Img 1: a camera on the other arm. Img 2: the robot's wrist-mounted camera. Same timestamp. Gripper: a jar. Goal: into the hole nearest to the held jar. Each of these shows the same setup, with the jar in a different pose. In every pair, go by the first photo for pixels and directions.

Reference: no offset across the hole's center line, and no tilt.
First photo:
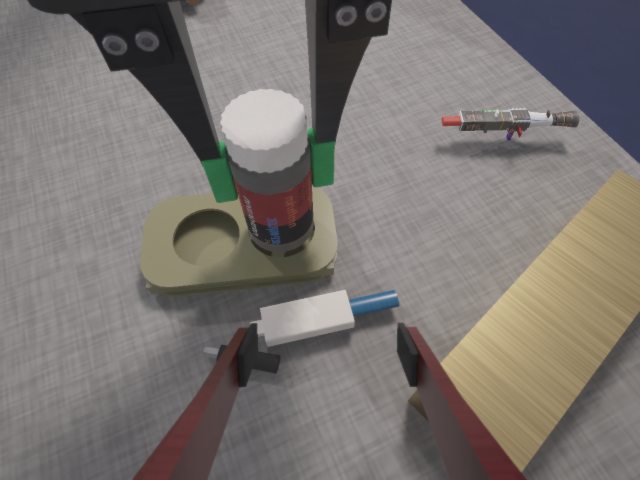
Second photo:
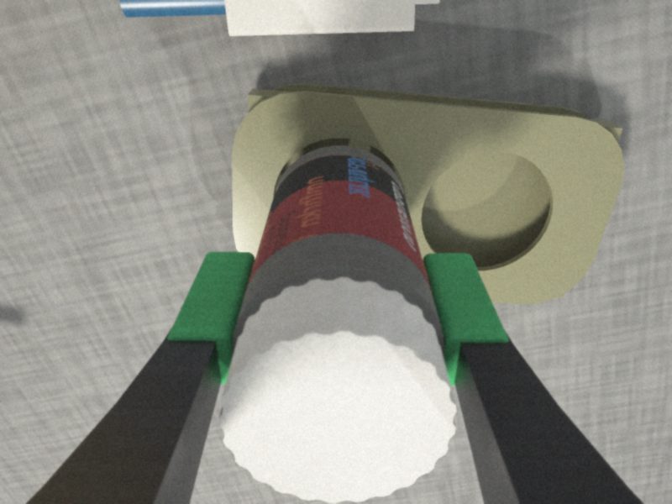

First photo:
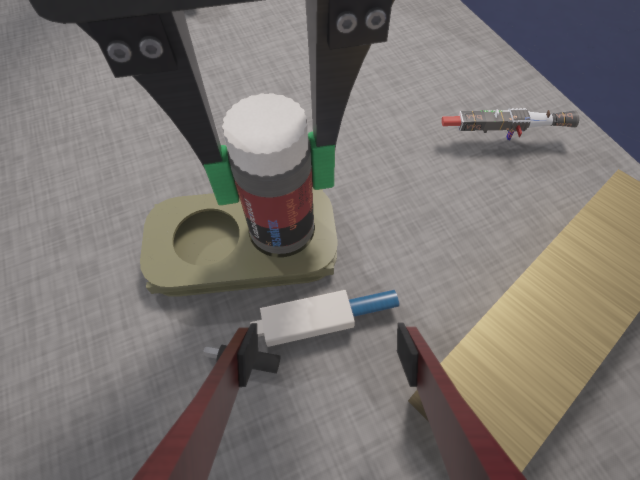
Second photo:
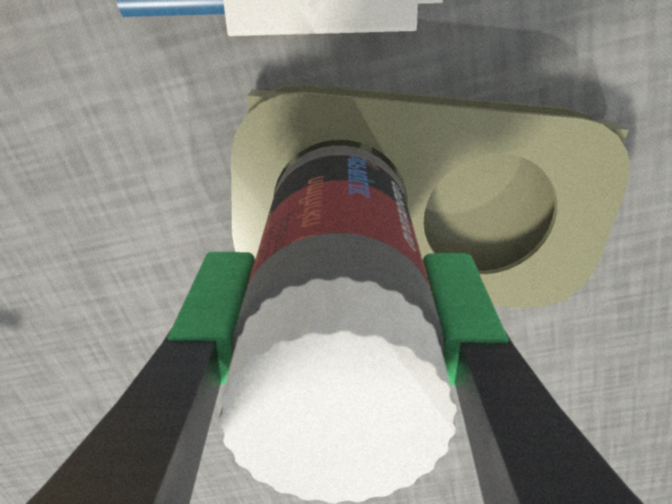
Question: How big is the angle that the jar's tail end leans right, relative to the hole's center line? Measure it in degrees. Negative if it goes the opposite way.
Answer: 0
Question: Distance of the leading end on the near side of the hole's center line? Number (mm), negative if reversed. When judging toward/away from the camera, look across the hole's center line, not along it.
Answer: -0.3
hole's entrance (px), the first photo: (281, 228)

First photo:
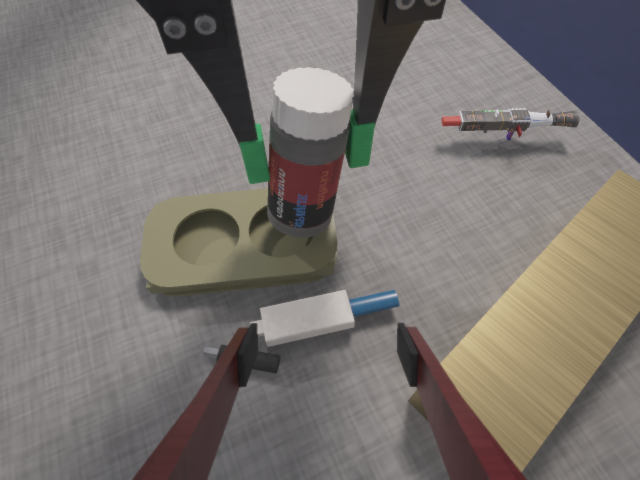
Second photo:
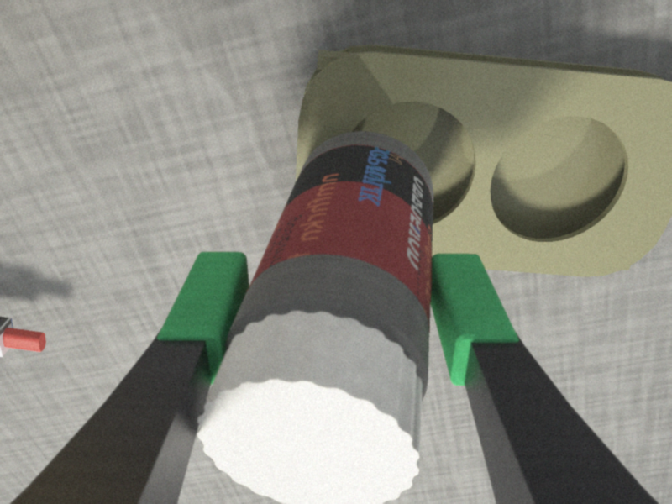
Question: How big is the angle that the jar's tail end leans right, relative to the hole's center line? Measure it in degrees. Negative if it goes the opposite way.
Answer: +8
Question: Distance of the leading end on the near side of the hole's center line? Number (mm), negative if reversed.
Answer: -4.5
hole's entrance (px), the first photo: (281, 228)

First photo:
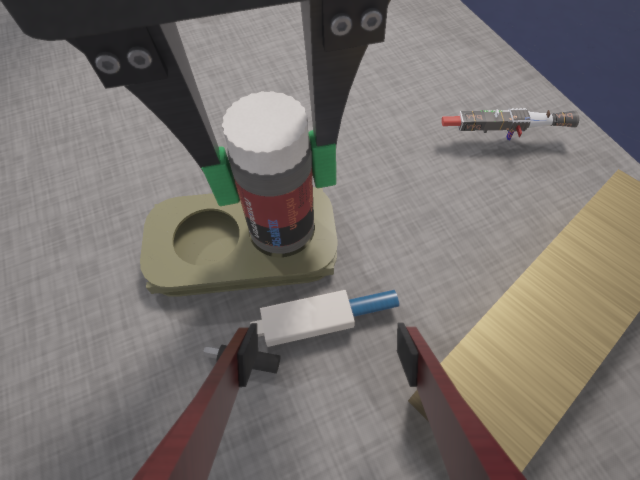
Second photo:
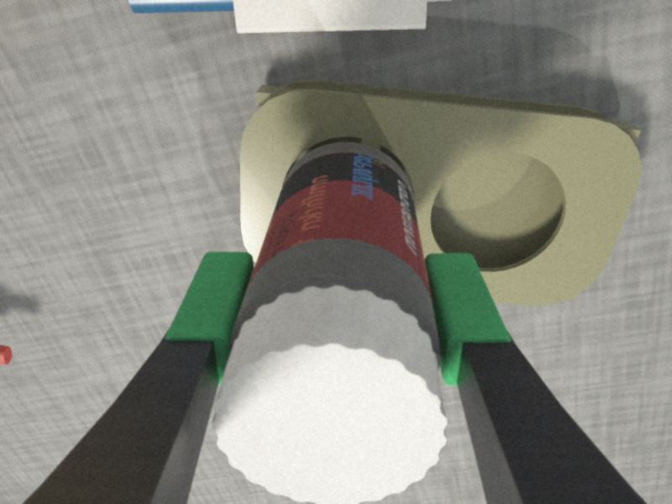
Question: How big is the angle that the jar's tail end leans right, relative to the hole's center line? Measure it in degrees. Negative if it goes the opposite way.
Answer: 0
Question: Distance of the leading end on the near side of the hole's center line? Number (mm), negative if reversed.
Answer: +0.4
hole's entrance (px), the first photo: (281, 228)

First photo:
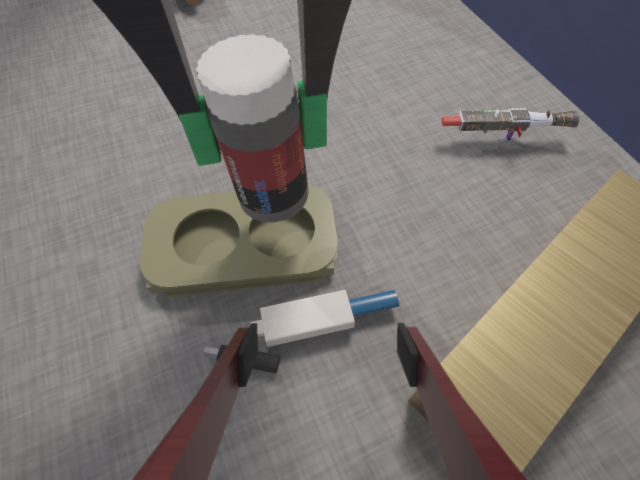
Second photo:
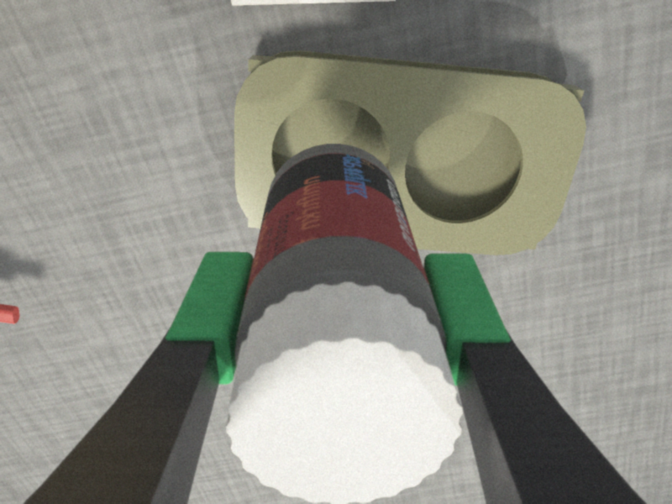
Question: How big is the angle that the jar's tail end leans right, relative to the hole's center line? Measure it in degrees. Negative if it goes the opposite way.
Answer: -2
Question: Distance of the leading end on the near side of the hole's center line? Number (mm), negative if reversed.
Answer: -4.0
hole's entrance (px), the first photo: (281, 228)
